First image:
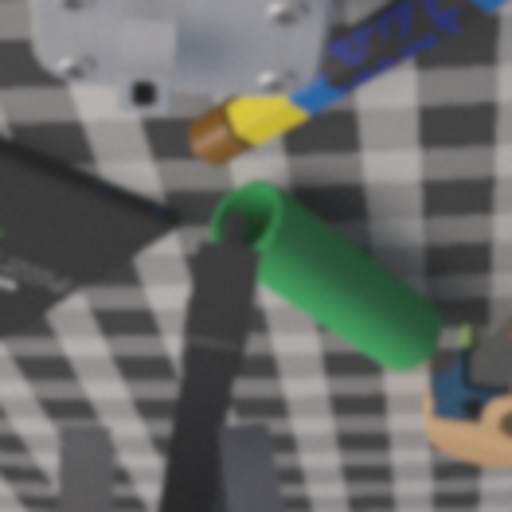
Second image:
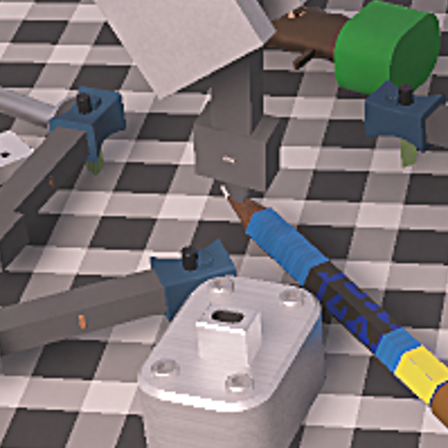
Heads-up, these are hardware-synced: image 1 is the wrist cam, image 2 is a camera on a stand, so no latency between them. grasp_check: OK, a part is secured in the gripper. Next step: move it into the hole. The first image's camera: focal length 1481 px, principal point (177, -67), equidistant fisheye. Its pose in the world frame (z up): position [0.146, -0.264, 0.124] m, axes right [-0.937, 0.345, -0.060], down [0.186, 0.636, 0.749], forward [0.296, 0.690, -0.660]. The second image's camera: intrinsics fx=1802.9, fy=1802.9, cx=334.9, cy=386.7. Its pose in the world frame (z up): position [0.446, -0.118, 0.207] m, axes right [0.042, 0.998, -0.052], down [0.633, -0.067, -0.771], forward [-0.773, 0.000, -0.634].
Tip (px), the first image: (236, 213)
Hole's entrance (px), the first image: (144, 94)
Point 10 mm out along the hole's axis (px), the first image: (137, 166)
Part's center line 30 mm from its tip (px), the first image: (191, 476)
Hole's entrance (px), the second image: (227, 316)
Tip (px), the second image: (238, 200)
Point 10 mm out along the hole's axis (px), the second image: (222, 268)
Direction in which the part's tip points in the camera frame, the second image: [-0.03, 0.67, 0.74]
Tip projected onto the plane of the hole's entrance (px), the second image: (246, 277)
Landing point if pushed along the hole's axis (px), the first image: (241, 95)
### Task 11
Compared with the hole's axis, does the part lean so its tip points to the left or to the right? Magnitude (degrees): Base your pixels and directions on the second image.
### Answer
Left, 4°
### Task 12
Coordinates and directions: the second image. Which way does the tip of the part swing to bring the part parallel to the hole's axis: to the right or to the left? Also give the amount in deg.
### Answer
Right, 4°
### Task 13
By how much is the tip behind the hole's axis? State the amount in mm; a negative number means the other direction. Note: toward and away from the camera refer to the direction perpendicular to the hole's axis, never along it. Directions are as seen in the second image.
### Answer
10.6
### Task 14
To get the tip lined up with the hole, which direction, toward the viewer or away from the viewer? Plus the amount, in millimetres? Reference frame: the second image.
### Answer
Toward, 10.6 mm
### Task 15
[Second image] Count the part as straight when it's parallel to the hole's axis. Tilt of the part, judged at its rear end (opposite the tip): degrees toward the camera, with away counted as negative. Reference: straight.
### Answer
9°
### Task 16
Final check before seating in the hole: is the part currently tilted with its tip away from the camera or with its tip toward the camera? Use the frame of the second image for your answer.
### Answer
It is tilted with its tip 9° away from the camera.
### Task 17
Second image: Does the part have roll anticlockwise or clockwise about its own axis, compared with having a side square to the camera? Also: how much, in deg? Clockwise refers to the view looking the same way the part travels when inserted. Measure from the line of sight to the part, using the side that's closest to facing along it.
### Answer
Hard to tell from this view: probably between 44° clockwise and 12° clockwise. I'd look again from closer, or from another side.
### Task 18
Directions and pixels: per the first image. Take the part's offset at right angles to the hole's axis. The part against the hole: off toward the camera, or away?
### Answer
toward the camera
